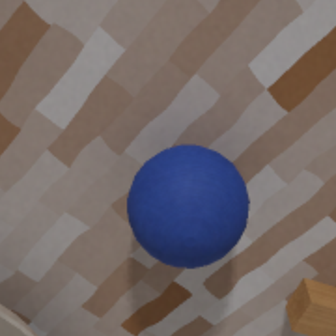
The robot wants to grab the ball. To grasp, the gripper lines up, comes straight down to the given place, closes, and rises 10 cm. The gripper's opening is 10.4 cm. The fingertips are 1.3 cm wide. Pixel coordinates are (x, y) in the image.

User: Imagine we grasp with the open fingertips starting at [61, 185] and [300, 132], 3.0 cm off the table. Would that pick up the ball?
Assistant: No.
